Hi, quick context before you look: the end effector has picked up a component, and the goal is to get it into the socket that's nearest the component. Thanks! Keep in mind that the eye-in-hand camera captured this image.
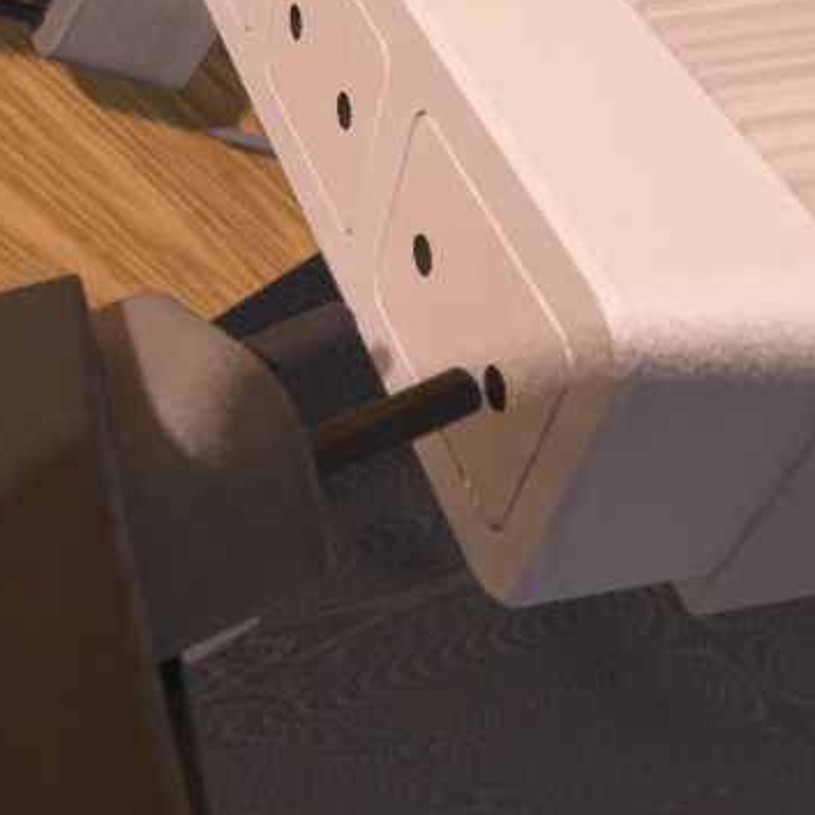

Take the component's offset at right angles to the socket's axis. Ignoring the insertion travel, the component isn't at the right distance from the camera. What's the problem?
It's too close to the camera.

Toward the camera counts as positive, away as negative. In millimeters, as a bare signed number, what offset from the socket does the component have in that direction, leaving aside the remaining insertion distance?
14

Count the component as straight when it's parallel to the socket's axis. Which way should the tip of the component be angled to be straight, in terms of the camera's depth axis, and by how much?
Toward the camera, 6°

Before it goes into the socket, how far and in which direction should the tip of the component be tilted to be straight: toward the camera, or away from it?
6° toward the camera

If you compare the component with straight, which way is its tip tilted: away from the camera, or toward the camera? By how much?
Away from the camera, 6 degrees

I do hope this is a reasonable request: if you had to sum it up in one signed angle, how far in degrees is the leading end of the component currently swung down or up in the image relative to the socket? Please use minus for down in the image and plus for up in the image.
+14°

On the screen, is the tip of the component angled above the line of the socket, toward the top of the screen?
Yes

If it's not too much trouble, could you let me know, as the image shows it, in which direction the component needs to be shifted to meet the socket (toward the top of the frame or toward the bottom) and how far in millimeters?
Toward the top of the frame, 2 mm

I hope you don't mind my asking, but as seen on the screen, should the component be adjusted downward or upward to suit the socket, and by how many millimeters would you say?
Upward, 2 mm

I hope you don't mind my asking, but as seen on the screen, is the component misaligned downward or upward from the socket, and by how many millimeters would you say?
Downward, 2 mm

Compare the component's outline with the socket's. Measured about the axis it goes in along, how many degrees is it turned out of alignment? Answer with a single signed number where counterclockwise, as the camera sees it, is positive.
+26 degrees

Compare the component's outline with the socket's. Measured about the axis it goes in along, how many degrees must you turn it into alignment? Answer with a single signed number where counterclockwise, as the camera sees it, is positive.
-26 degrees
